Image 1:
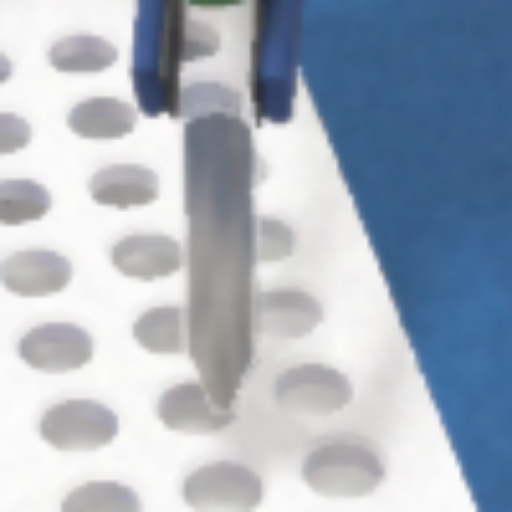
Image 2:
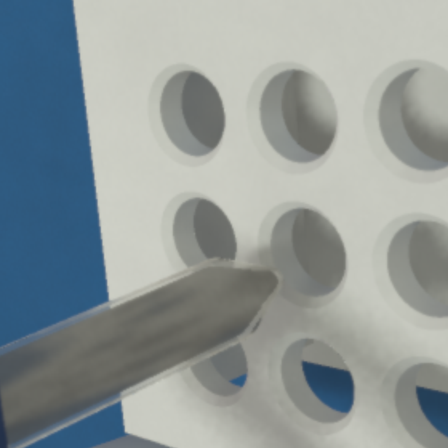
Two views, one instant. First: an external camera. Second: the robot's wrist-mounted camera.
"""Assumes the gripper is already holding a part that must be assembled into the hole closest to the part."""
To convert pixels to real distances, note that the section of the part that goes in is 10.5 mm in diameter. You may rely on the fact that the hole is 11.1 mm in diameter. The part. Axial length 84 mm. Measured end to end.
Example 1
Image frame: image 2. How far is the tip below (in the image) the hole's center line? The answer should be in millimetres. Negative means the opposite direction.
1.3
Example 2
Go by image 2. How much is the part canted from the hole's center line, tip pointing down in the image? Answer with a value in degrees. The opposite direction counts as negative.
-2
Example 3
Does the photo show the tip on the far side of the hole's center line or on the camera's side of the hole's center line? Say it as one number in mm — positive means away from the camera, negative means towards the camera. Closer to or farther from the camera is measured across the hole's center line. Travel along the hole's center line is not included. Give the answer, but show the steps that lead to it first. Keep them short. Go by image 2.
Image 2: tip at x=274, y=277, hole at x=301, y=255
Image 1: tip at x=222, y=408, hole at x=196, y=402
Let g be the gap along the axis, d the offset away from image 2's camera, and s the offset downward in image 2
s ≈ 1.3 mm
In image 2 it looks 3.9 mm out along the axis: 0.68 g + 0.73 d = 3.9
In image 1 it looks -0.9 mm out along the axis: 0.74 g - 0.55 d + 0.4 s = -0.9
Solving: g = 1.2 mm, d = 4.2 mm
Final answer: 4.2
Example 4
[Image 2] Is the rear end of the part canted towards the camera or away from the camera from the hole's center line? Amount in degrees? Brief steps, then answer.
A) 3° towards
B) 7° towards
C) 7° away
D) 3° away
If it were straight, the part would be seen about 44° from end-on
It's seen about 41° from end-on
Its rear end leans 44 - 41 = 3° towards the camera, so its tip points away from the camera
Final answer: A
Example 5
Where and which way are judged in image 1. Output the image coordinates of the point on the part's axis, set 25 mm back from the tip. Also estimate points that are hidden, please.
x=219, y=263
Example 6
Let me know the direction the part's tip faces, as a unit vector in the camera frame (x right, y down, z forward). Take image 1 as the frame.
[0.03, 0.85, 0.53]
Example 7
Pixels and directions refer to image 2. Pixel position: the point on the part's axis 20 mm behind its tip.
x=165, y=327
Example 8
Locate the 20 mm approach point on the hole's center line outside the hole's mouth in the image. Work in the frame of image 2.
x=183, y=302
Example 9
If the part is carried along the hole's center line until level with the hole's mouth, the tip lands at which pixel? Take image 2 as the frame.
x=280, y=275
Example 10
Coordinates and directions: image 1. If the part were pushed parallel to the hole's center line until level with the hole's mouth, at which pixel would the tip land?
x=222, y=415
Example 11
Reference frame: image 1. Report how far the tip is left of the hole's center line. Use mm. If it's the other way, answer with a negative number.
-3.6
